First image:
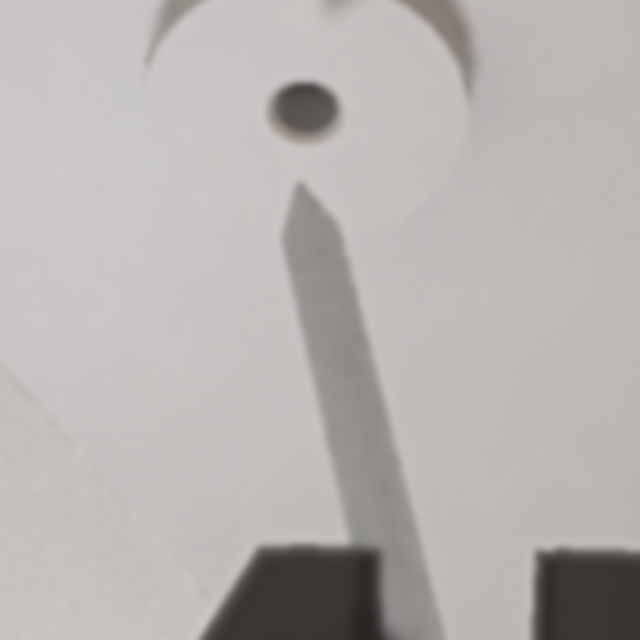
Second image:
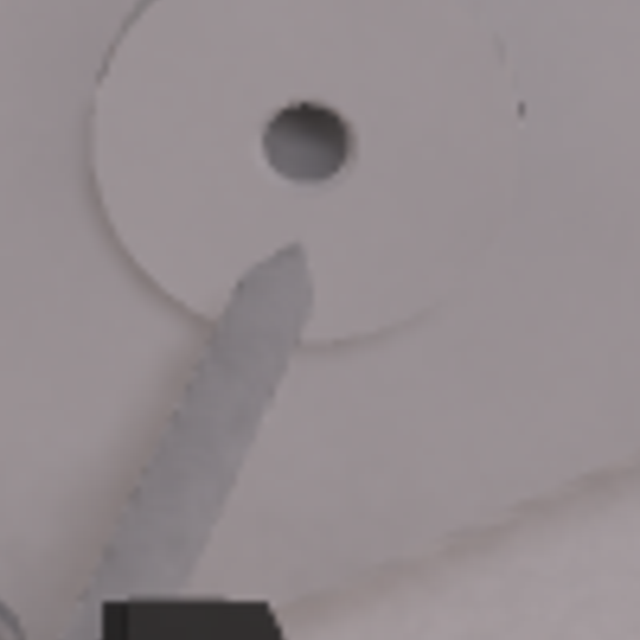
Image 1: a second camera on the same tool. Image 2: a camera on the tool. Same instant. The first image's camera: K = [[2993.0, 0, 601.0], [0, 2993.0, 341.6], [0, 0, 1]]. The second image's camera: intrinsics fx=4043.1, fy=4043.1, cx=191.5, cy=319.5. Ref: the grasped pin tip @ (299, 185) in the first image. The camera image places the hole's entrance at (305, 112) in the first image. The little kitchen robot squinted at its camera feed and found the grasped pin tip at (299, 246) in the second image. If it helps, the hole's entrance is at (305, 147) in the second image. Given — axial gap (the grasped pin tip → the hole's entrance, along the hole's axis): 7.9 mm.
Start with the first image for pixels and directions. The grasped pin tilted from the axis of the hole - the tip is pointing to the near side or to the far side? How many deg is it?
Far side, 4°

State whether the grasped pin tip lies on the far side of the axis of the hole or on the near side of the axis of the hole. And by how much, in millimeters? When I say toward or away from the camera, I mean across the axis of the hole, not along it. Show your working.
The first image: tip at (299, 185), hole at (305, 112)
The second image: tip at (299, 246), hole at (305, 147)
Let g be the gap along the axis, d the offset away from the first image's camera, and s the offset to the right in the first image
s ≈ -0.1 mm
In the first image it looks 3.9 mm out along the axis: 0.58 g + 0.81 d = 3.9
In the second image it looks 3.9 mm out along the axis: 0.38 g - 0.92 d - 0.05 s = 3.9
Solving: g = 8.0 mm, d = -0.9 mm
Answer: Near side, 0.9 mm

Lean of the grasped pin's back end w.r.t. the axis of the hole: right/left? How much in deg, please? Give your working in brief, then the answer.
Tip at (299, 185)
30 mm back along its center line: (388, 559)
If it were straight, that would be at (273, 590)
The difference has a component of 113.1 px right
At about 22.52 px/mm, that's 113.1 / 22.52 = 5.0 mm
Its back end leans asin(5.0 / 30) = 10° that way, so its tip points left
Answer: Right, 10°

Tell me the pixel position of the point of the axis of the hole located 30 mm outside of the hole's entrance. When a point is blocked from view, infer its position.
(282, 485)

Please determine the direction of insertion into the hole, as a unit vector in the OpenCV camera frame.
[-0.04, -0.64, 0.77]

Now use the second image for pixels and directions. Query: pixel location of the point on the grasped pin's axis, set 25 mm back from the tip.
(149, 560)

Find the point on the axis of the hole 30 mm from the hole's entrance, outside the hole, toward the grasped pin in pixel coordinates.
(280, 478)

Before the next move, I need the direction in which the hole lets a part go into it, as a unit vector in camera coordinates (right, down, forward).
[0.06, -0.42, 0.91]

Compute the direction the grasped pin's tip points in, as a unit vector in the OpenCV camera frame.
[0.23, -0.44, 0.87]

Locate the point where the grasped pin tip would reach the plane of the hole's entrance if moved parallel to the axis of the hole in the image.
(305, 169)

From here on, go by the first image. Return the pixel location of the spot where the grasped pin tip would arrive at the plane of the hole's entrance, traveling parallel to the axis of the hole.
(304, 97)
